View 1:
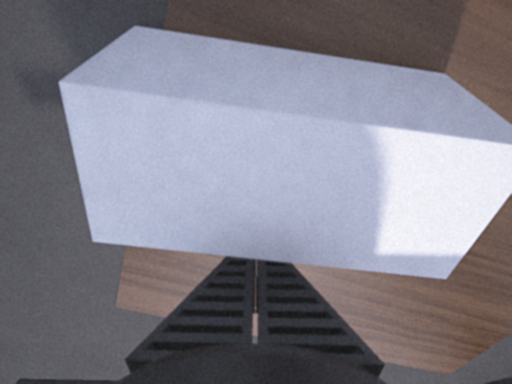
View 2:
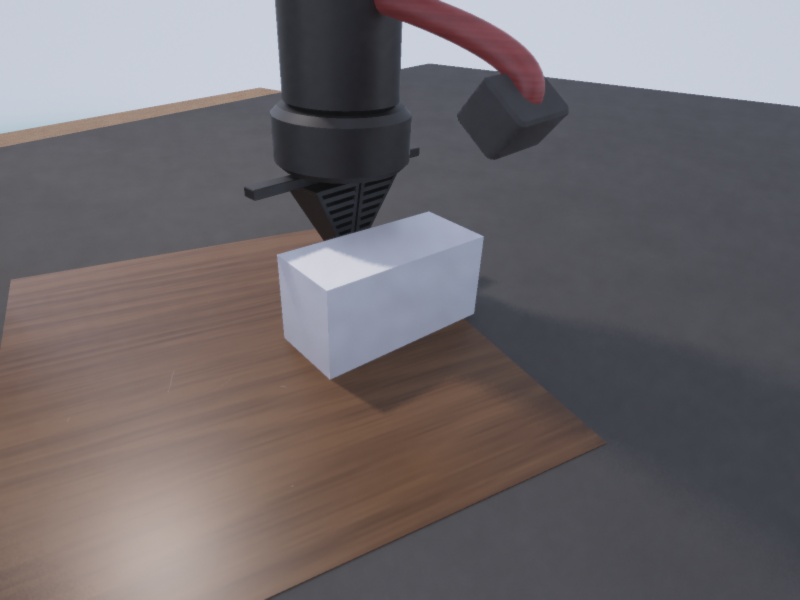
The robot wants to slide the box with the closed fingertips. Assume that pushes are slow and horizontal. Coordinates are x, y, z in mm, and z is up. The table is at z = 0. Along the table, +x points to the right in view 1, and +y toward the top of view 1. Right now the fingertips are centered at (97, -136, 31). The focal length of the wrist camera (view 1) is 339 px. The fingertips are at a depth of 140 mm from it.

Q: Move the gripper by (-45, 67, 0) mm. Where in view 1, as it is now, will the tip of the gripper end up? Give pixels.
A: (104, 95)

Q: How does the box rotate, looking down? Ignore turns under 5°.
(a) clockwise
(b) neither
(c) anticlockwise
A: a

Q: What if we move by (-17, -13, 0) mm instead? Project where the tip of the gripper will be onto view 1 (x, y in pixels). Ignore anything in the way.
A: (216, 271)
